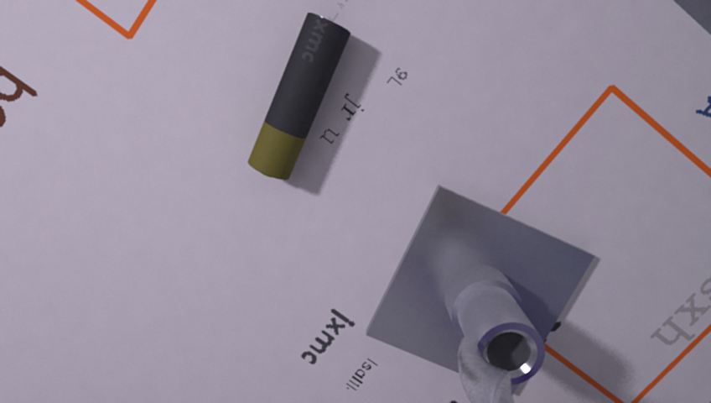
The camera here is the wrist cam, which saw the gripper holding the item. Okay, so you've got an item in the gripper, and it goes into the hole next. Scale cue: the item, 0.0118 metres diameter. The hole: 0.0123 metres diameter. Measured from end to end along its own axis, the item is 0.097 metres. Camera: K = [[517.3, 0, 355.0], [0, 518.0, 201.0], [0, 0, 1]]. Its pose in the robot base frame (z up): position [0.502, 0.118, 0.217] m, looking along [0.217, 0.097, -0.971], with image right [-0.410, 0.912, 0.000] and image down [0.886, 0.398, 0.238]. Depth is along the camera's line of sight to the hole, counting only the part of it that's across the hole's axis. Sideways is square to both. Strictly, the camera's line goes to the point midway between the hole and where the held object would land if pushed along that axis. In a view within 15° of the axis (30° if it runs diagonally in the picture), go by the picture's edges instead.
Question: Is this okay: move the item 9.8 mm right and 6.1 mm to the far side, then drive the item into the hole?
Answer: No. Tilt the item's tail end 5 degrees left and 5 degrees to the far side, pivoting on its leading end. Then make that move, and slide it straight in.
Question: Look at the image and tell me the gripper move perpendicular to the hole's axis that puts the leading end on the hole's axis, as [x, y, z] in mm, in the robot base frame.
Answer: [-3.7, 11.0, 0.0]
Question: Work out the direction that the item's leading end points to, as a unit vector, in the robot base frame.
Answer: [0.12, 0.02, -0.99]
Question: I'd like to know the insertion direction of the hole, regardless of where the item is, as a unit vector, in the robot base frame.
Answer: [0.00, 0.00, -1.00]
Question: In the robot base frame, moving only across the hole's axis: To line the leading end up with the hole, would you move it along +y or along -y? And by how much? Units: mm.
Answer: +y, 11.0 mm
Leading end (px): (471, 356)
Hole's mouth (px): (510, 354)
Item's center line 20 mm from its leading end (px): (492, 391)
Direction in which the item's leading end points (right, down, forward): [-0.03, -0.12, 0.99]
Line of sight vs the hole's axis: 34 degrees
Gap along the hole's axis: 2.7 mm
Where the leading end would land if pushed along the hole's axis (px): (469, 350)
